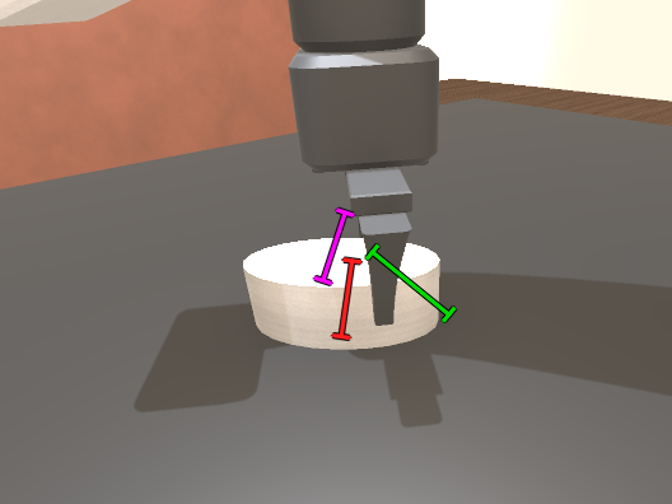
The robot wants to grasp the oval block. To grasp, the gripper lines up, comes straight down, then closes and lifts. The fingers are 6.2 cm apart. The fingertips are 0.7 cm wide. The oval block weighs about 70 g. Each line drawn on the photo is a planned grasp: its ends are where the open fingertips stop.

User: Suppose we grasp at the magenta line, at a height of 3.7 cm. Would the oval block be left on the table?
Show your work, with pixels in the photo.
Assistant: Open fingertips: [322, 280] and [345, 212]
Way in: clear.
Between the pads: nothing. They close 0.7 cm short of it.
Answer: Yes
